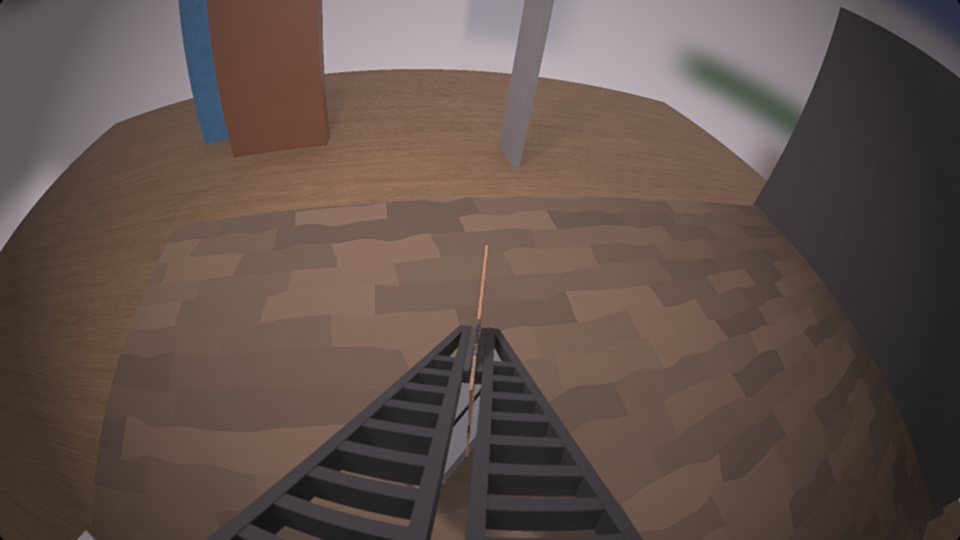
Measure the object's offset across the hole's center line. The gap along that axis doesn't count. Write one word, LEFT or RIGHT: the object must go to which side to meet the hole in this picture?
LEFT
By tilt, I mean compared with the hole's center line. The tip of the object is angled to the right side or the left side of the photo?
It is angled to the right side.
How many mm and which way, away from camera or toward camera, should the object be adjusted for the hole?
3 mm toward the camera.
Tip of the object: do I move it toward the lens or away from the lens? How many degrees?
Away from the lens, 2°
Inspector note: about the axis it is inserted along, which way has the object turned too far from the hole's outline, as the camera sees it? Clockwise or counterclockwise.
counterclockwise
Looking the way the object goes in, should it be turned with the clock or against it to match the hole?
With it
